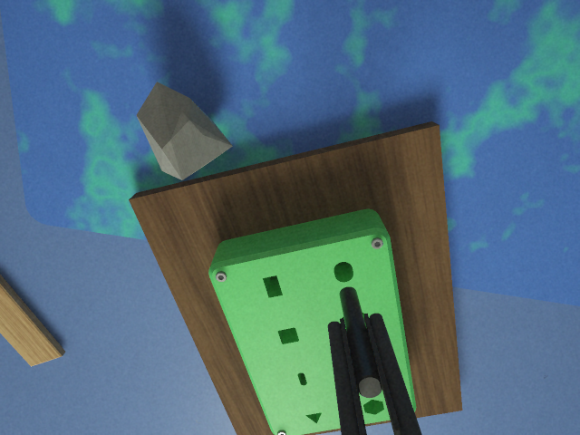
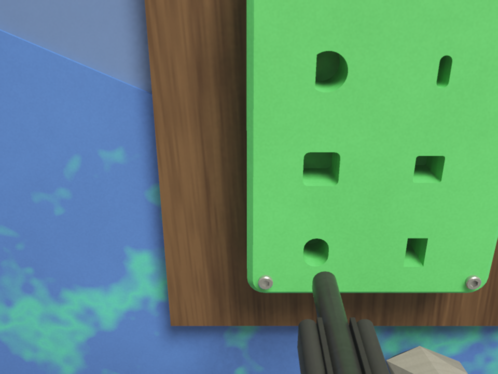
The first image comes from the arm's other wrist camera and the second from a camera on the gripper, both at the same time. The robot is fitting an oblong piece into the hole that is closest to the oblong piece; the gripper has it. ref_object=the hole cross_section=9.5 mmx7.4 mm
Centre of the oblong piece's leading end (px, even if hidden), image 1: (348, 295)
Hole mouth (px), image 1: (343, 272)
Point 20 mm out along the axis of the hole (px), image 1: (351, 303)
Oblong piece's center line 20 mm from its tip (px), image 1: (357, 335)
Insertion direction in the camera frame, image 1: [0.00, -0.41, 0.91]
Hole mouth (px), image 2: (315, 252)
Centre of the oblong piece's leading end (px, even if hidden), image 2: (323, 283)
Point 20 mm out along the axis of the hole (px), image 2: (325, 294)
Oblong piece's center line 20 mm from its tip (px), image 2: (335, 335)
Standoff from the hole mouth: 1.53 cm
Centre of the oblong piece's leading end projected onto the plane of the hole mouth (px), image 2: (316, 252)
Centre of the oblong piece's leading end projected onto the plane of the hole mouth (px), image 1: (343, 272)
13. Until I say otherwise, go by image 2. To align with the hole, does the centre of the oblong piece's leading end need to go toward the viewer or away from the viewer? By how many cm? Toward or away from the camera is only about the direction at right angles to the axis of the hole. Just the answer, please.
0.01 cm toward
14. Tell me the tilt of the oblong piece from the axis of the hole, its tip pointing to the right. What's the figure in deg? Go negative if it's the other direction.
0
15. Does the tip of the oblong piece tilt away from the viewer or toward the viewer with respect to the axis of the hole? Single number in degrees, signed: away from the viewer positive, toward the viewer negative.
0
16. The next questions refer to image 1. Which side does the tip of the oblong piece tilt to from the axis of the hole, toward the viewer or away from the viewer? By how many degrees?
0 degrees
